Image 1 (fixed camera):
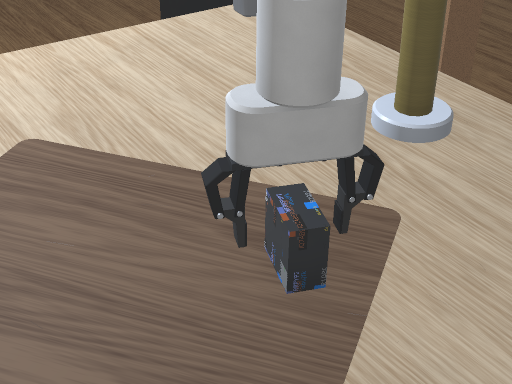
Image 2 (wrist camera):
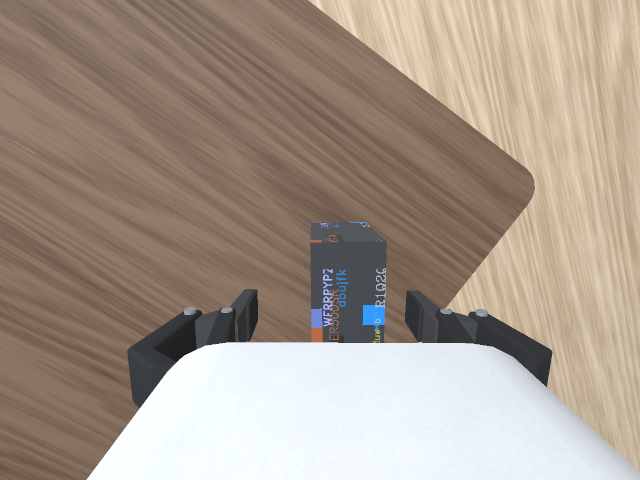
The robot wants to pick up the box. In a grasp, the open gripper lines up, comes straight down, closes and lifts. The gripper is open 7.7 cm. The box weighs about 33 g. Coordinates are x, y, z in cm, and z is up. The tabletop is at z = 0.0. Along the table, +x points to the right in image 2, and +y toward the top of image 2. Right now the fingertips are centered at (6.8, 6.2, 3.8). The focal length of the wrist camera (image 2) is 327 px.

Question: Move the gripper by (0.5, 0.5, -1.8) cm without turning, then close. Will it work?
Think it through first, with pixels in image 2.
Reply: Open fingertips: (271, 284) and (405, 285)
Their height above the table: 2.1 cm
Way in: clear.
The fingers overlap it by 4.0 cm from their tips.
Width at the pads: 3.2 cm
Once gripped, the pads press on it head-on.
Weight: about 33 g
Center of mass: (342, 289), 0.1 cm horizontally from the middle of where it's gripped
The pads can hold that.
Answer: Yes

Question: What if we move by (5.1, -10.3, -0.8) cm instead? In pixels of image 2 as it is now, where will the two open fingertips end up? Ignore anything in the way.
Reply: (350, 459) and (476, 459)
